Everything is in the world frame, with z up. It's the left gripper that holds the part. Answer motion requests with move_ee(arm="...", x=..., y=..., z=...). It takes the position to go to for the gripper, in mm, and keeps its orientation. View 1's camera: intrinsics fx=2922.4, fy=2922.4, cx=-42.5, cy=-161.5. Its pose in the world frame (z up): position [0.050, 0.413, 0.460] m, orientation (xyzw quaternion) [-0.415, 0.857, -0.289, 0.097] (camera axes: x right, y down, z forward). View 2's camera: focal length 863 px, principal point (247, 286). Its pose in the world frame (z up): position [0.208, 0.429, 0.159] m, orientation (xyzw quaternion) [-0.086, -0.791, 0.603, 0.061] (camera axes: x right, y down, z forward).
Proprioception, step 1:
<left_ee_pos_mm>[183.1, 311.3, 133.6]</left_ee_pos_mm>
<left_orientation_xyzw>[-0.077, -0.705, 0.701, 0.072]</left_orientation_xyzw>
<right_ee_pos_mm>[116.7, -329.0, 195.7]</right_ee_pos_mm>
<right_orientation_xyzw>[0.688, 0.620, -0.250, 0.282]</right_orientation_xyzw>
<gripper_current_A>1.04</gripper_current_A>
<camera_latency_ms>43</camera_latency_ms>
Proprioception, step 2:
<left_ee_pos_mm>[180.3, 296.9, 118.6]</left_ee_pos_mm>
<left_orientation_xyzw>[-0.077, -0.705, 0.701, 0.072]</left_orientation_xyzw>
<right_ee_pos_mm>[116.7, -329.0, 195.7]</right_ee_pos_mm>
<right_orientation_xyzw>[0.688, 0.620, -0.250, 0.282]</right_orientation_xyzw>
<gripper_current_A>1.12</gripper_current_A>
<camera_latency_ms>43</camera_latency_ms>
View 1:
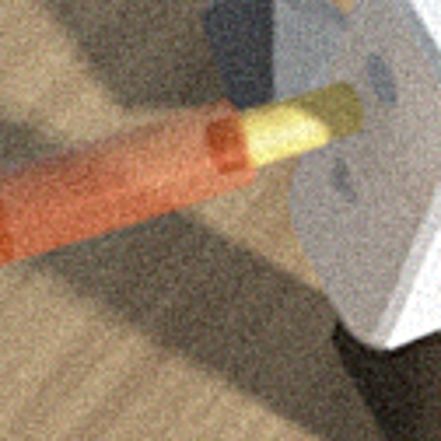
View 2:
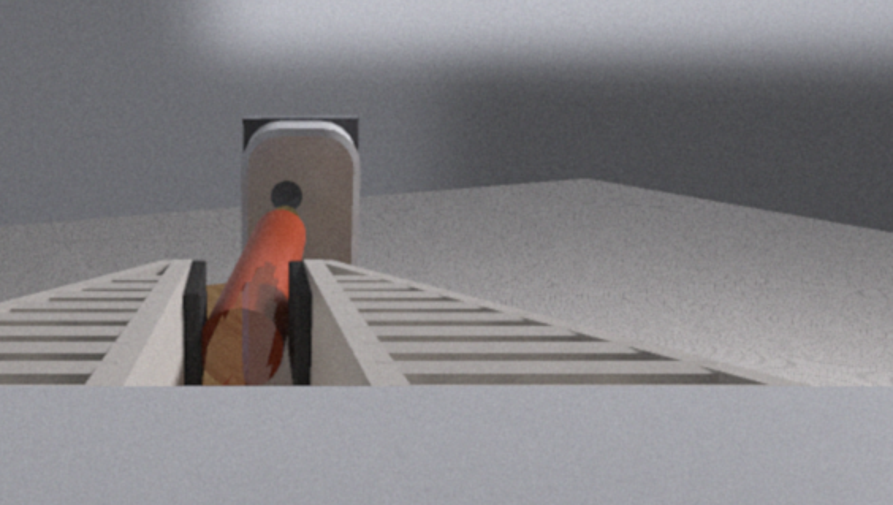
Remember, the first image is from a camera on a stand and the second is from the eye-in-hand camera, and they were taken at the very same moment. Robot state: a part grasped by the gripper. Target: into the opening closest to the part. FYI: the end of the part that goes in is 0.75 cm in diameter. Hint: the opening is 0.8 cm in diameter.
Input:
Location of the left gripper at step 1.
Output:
[183.1, 311.3, 133.6]
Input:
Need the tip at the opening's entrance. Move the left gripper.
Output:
move_ee(arm="left", x=179.1, y=293.9, z=124.1)
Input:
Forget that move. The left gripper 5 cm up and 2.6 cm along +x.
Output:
move_ee(arm="left", x=206.3, y=296.9, z=168.6)
